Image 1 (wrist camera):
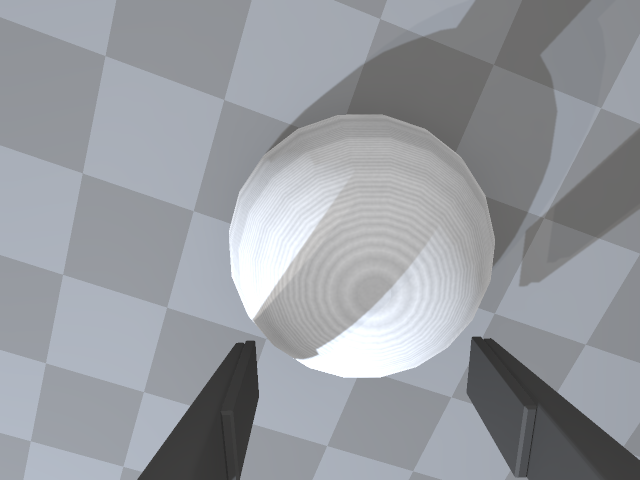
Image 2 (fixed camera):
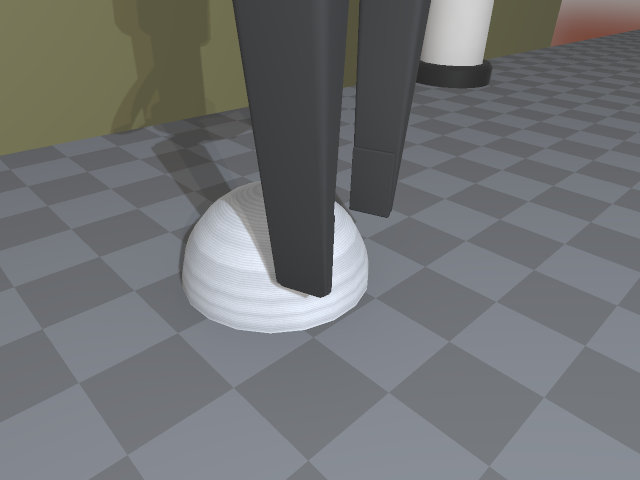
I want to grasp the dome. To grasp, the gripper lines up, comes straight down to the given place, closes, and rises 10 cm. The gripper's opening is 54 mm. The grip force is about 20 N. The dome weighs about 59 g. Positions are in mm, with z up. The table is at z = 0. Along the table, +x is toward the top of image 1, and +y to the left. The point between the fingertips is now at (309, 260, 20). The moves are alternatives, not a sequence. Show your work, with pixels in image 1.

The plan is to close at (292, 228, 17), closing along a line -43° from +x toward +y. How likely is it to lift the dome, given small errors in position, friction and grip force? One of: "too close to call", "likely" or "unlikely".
Open fingertips: (404, 475) and (553, 353)
Their height above the table: 17 mm
Way in: clear.
Between the pads: nothing. They close 14 mm to the side of it.
Answer: unlikely

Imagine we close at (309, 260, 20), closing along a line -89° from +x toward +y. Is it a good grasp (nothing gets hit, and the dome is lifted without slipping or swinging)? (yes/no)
Open fingertips: (257, 368) and (468, 364)
Their height above the table: 20 mm
Way in: clear.
The fingers overlap it by 11 mm from their tips.
They meet a corner or a slope.
That's too steep for friction to hold.
Answer: no

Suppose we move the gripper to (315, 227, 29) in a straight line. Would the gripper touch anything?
Path of the gripper's tip: (362, 366) to (509, 367)
Height above the table: 20 mm to 29 mm
After 6 mm, a finger hits the dome at (276, 341).
Answer: Yes
